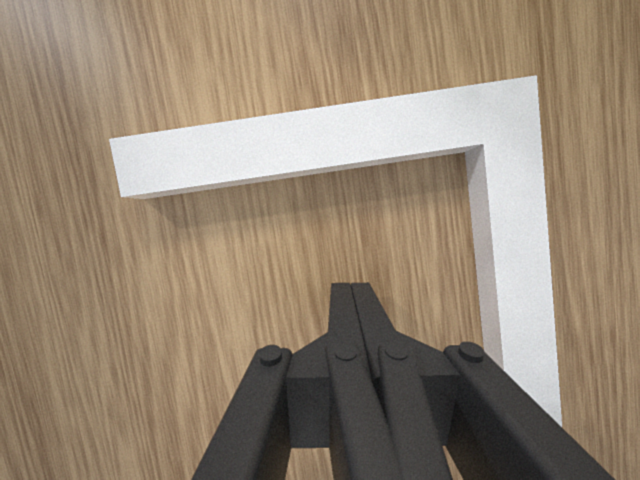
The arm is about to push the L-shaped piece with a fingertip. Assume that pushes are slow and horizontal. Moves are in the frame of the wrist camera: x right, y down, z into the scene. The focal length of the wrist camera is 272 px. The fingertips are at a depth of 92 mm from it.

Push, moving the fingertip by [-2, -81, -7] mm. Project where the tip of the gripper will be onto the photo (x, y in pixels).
[347, 54]

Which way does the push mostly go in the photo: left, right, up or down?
up

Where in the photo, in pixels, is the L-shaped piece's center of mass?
[416, 223]

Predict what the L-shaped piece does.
It slides, and turns clockwise by about 15° (seen from above).
